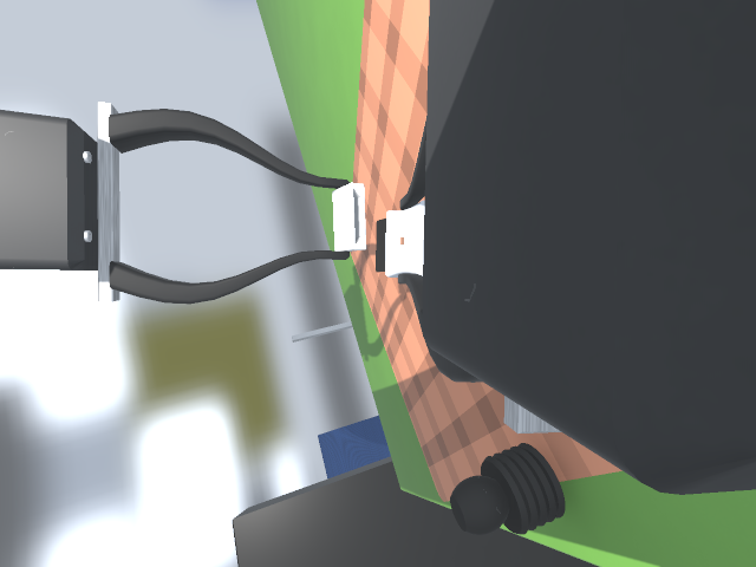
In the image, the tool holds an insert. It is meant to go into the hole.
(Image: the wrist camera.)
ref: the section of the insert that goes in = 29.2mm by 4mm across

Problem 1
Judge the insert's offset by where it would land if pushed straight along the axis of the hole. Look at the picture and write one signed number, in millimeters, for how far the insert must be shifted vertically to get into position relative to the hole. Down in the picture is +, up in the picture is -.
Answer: -18.8 mm

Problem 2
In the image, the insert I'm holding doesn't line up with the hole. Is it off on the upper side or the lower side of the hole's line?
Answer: lower

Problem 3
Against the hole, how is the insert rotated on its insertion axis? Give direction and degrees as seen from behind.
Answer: Clockwise 4°

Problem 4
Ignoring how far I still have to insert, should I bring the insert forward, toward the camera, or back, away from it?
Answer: I should bring it forward.

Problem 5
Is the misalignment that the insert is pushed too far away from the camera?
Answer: Yes

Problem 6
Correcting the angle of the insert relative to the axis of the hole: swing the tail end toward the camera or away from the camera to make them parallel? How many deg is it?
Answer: away, 1 deg

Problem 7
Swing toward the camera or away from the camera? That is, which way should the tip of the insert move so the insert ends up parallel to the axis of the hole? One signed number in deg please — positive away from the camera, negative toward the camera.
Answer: -1
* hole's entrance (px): (359, 216)
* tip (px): (378, 246)
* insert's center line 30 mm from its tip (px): (409, 241)
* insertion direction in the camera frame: [-0.53, -0.01, 0.84]
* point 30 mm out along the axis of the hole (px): (389, 207)
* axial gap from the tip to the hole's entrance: 1.4 mm
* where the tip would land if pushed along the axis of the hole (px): (377, 246)
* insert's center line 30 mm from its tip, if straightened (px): (410, 242)
